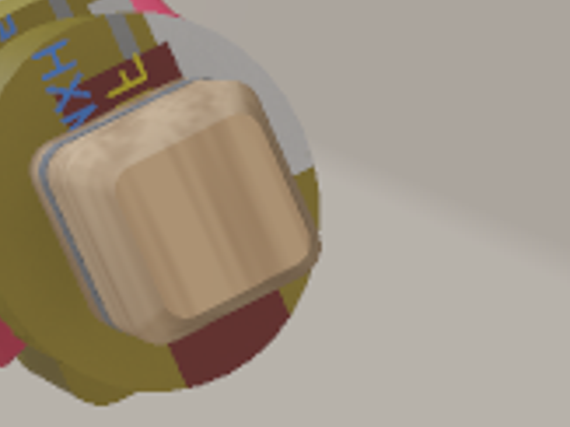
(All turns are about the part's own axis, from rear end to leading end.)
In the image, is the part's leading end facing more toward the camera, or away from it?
Toward

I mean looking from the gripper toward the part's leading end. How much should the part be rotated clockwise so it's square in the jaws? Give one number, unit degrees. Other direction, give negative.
15.8

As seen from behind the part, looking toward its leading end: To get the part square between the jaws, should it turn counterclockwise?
No

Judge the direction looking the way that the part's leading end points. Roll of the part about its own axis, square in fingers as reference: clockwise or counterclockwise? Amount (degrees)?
Counterclockwise, 15.8°

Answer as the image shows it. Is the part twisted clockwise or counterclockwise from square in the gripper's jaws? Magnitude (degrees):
Clockwise, 15.8°
